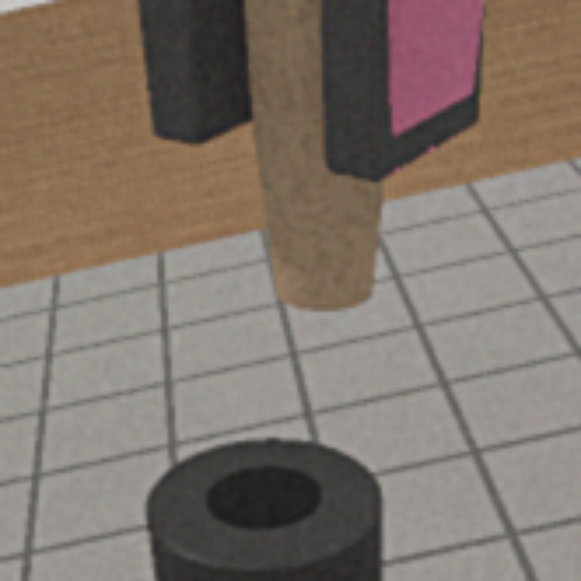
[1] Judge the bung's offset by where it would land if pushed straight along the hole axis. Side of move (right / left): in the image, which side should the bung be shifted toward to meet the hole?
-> Left
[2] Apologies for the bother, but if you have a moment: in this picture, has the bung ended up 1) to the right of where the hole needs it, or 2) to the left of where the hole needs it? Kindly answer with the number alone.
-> 1
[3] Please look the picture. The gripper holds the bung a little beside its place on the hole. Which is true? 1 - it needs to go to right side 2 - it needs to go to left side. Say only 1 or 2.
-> 2
